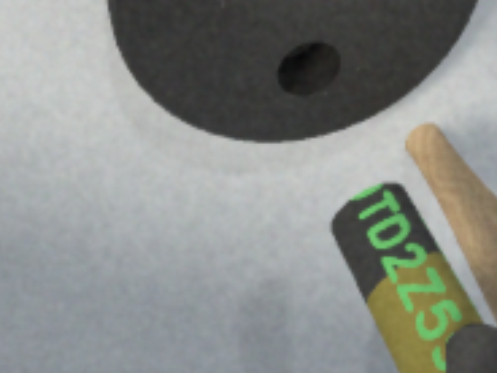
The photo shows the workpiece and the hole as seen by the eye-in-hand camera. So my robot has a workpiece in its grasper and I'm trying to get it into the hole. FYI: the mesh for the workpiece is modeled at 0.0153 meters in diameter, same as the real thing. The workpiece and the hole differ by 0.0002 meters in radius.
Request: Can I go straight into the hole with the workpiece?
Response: Not yet. Swing the workpiece's tail end 11° nearer to the camera, pivoting on its tip. Move the workpiece 3.1 mm to the right and 2.2 mm further from the camera. Then push it straight in.
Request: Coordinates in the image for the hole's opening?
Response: [309, 69]
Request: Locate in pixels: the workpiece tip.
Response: [368, 210]
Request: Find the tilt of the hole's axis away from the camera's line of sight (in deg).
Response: 40°
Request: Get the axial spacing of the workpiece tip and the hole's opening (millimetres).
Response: 46.8 mm
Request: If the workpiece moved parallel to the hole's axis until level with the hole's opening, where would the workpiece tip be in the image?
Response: [294, 69]
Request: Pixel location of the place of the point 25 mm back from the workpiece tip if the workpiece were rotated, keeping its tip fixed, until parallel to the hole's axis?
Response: [429, 324]
